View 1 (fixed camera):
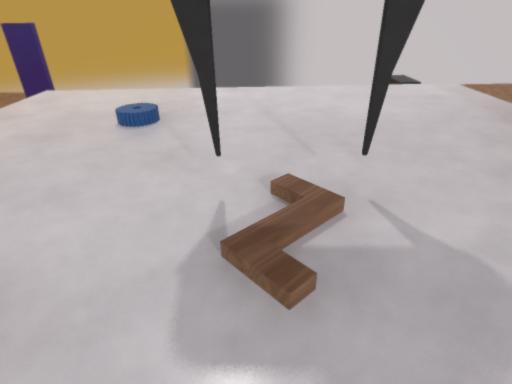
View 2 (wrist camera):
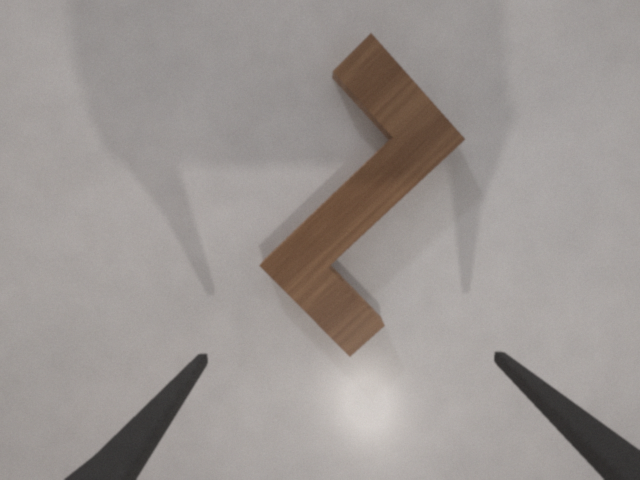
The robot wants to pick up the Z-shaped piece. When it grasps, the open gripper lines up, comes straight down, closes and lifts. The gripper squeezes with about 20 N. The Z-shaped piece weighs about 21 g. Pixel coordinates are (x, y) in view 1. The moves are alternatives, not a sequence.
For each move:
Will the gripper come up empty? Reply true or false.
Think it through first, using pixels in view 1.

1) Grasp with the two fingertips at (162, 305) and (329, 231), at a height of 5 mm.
Way in: clear.
The fingers overlap it by 6 mm from their tips.
Width at the pads: 19 mm
Once gripped, the pads press on it about 5° from head-on.
Weight: about 21 g
Center of mass: (288, 224), 40 mm horizontally from the middle of where it's gripped
The pads can hold that.
Answer: false

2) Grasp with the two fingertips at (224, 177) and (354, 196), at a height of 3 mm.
Way in: clear.
The fingers overlap it by 9 mm from their tips.
They meet a corner or a slope.
That's too steep for friction to hold.
Answer: true

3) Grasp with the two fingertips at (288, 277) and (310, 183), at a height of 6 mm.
Way in: a finger hits the Z-shaped piece at (292, 274).
Answer: true
